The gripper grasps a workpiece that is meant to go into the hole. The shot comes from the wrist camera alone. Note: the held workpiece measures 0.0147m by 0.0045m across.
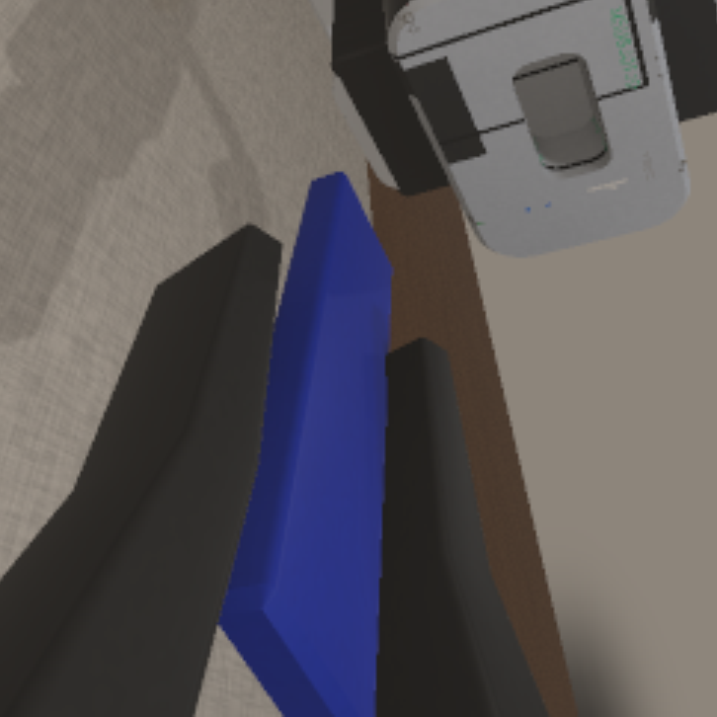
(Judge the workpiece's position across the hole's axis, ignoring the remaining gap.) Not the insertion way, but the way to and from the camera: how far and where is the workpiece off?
9.0 mm too far from the camera
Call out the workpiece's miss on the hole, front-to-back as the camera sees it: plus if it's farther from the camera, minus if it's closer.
+9.0 mm
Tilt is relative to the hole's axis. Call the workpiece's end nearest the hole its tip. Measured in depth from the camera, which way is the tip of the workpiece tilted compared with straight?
Away from the camera
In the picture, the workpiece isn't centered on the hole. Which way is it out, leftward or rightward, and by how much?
Leftward, 25.1 mm
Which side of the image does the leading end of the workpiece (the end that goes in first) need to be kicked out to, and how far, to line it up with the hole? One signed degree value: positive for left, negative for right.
2°
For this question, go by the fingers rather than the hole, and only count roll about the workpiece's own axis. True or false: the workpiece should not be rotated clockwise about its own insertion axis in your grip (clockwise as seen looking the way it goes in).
True
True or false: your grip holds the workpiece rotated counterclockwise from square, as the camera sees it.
False
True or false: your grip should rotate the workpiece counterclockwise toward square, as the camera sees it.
True
